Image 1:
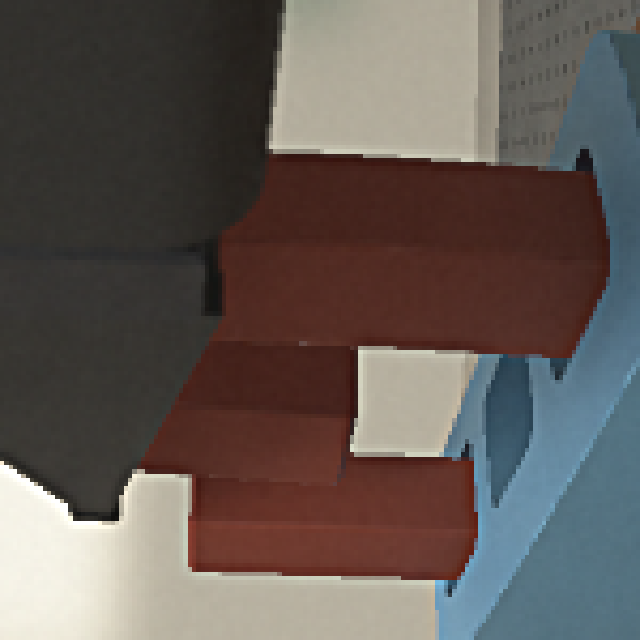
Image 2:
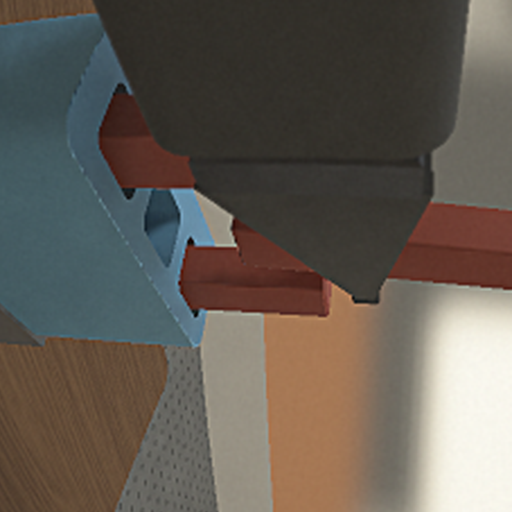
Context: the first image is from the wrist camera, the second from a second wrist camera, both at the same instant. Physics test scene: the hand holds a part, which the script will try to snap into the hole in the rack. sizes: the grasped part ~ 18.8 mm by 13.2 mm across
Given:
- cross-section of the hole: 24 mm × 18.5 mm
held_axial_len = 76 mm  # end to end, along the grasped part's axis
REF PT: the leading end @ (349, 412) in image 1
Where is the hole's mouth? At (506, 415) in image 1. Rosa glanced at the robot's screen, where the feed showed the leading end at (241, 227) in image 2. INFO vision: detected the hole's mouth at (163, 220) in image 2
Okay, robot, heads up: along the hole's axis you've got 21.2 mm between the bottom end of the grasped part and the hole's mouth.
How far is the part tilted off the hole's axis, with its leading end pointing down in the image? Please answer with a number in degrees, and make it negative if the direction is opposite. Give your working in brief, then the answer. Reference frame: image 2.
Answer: Leading end at (241, 227)
50 mm back along its center line: (434, 243)
If it were straight, that would be at (434, 237)
The difference has a component of 6.0 px down in the image
At about 3.95 px/mm, that's 6.0 / 3.95 = 1.5 mm
Its back end leans asin(1.5 / 50) = 2° that way, so its leading end points up in the image
So: -2
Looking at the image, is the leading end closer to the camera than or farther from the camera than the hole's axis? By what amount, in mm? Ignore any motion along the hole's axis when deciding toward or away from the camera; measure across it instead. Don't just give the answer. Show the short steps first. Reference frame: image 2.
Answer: Image 2: leading end at (241, 227), hole at (163, 220)
Image 1: leading end at (349, 412), hole at (506, 415)
Let g be the gap along the axis, d the offset away from image 2's camera, and s the offset downward in image 2
s ≈ 1.2 mm
In image 2 it looks 20.3 mm out along the axis: 0.93 g + 0.36 d = 20.3
In image 1 it looks 0.7 mm across the axis (down is positive): 0.89 d - 0.45 s = 0.7
Solving: g = 21.3 mm, d = 1.4 mm
So: Farther, 1.4 mm
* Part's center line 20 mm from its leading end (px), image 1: (199, 402)
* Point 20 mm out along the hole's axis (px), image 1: (360, 408)
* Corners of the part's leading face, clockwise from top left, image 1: (357, 341), (357, 417), (341, 480), (342, 409)
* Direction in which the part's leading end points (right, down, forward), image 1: [0.99, 0.07, -0.08]
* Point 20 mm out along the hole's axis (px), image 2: (235, 222)
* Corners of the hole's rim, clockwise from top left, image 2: (159, 164), (182, 216), (168, 273), (141, 226)
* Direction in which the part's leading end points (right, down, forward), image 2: [-1.00, -0.09, 0.03]
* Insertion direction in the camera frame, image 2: [-1.00, -0.06, 0.01]
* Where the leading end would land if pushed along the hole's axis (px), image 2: (165, 225)
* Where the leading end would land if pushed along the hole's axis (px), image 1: (503, 420)
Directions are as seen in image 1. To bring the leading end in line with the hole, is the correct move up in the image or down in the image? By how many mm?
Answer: Up, 0.7 mm
